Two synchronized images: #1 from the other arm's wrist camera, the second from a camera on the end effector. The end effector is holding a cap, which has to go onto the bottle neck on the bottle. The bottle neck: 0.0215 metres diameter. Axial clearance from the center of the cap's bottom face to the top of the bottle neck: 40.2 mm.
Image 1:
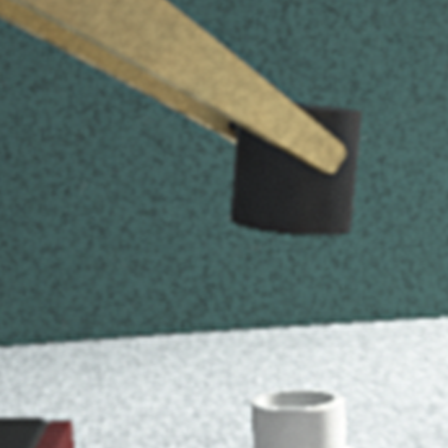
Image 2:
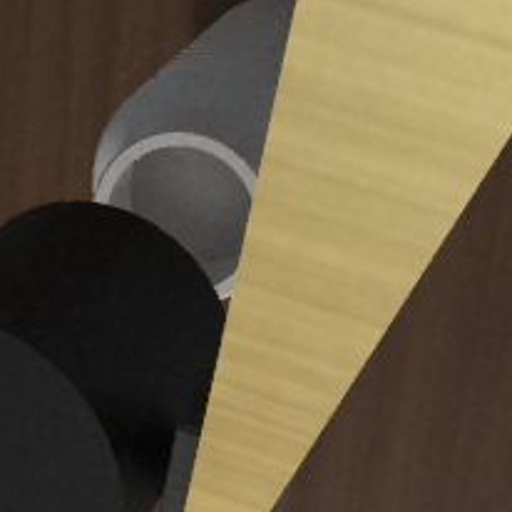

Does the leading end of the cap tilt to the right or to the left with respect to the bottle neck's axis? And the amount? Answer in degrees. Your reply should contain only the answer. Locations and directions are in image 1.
7° left

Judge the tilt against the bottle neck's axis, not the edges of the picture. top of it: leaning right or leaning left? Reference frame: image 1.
right

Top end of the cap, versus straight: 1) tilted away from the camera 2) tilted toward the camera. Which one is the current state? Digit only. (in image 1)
2

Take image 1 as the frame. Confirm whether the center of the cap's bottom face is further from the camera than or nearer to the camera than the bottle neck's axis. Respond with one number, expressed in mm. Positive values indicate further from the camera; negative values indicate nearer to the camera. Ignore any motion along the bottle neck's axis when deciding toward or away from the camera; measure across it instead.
0.2
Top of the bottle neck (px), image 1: (297, 398)
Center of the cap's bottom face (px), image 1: (290, 224)
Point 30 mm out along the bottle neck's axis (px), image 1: (292, 269)
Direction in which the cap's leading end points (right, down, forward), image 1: [-0.08, 0.94, 0.33]
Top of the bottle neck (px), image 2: (180, 220)
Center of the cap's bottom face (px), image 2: (94, 340)
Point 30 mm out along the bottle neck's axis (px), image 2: (118, 304)
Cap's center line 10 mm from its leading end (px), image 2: (50, 385)
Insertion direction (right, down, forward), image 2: [0.30, -0.38, 0.87]
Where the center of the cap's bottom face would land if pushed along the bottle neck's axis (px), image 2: (182, 220)
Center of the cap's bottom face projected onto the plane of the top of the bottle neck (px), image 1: (296, 398)
